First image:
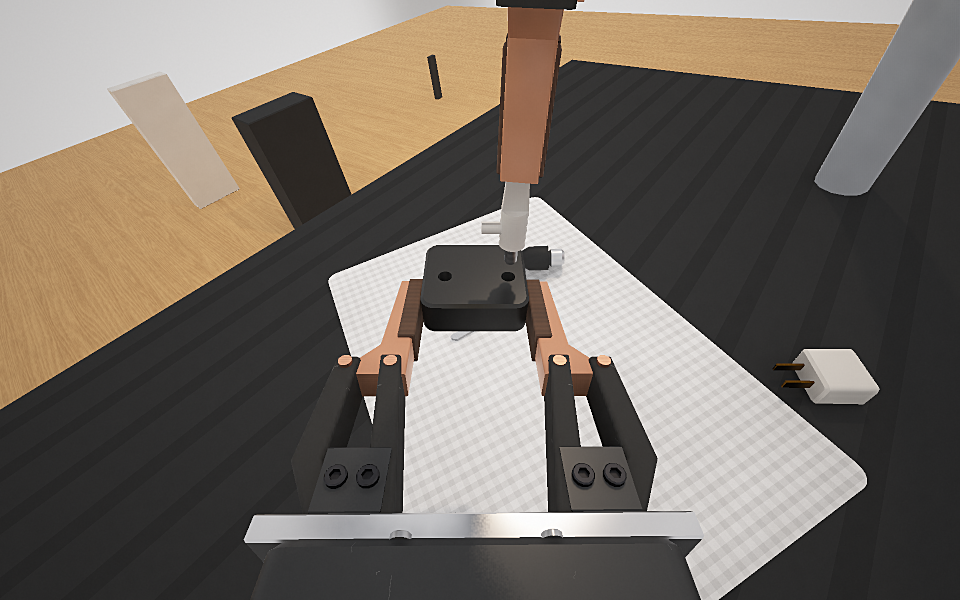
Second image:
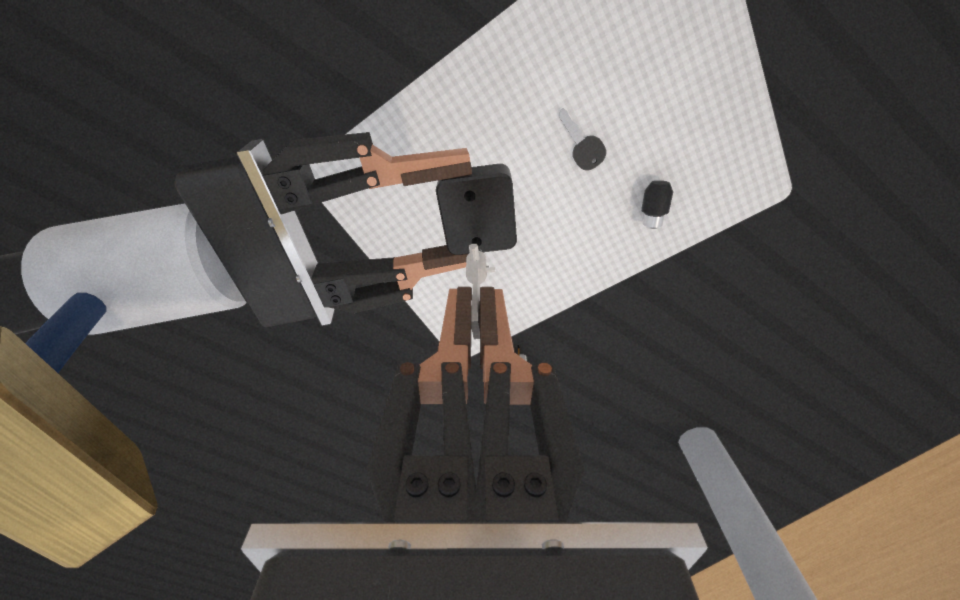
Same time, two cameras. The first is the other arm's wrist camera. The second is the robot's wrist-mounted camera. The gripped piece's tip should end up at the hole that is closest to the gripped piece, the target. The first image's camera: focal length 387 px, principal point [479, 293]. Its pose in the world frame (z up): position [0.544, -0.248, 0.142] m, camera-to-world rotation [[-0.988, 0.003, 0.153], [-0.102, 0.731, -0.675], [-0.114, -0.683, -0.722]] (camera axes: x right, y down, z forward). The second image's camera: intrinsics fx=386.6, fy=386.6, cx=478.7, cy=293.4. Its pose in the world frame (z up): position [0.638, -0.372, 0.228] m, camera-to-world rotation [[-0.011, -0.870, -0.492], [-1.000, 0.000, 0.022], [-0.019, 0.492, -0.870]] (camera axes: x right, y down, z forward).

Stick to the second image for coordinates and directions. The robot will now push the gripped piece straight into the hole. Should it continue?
Yes. It's lined up and straight, so push it straight in.
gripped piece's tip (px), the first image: [510, 262]
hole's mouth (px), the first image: [508, 276]
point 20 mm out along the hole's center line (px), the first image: [511, 239]
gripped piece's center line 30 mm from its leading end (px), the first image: [516, 198]
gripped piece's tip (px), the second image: [476, 249]
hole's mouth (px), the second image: [476, 241]
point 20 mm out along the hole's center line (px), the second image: [476, 260]
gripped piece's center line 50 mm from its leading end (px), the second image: [475, 308]
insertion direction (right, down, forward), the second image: [-0.01, -0.60, 0.80]
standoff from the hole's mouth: 8.2 mm
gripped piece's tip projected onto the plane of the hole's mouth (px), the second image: [476, 242]
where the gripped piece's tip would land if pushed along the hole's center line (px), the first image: [508, 276]
